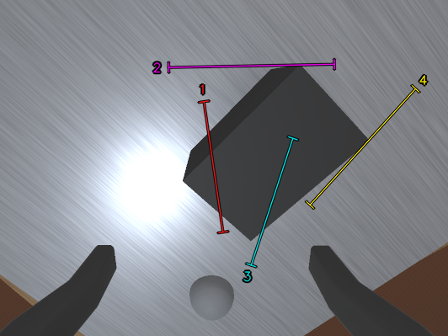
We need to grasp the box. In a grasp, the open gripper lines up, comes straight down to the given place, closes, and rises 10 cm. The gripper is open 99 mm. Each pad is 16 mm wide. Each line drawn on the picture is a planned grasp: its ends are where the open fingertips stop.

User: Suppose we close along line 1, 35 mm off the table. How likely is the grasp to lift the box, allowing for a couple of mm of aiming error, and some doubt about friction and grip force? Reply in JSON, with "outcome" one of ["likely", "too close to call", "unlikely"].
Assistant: {"outcome": "unlikely"}
